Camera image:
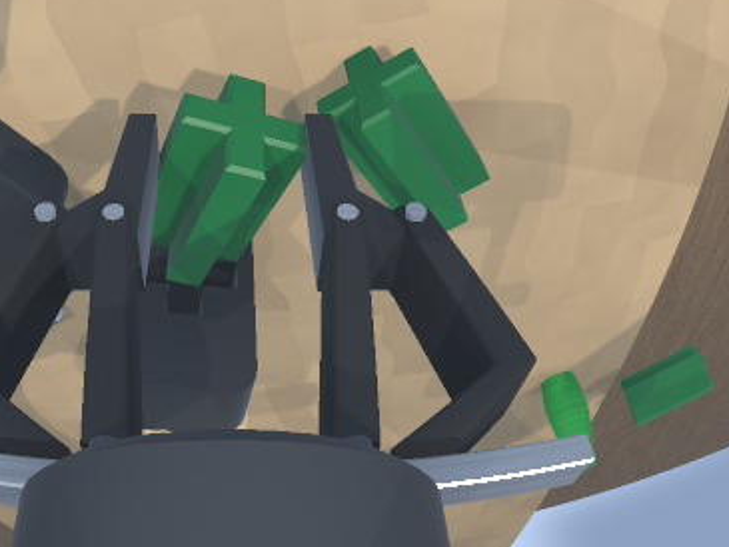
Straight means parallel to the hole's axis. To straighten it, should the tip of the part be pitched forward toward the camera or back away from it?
The tip should be pitched forward toward the camera.

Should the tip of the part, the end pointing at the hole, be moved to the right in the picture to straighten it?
Yes

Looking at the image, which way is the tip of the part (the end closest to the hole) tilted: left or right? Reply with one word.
left
